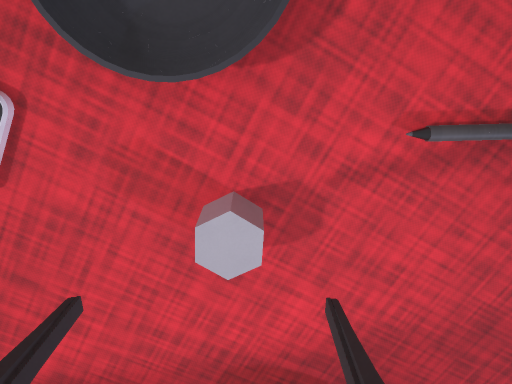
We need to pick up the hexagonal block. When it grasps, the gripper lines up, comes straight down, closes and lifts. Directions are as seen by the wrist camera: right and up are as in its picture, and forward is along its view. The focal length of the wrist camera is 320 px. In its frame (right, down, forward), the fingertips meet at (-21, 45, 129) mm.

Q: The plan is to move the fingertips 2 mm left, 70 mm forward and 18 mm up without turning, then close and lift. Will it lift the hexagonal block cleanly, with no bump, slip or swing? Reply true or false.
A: true
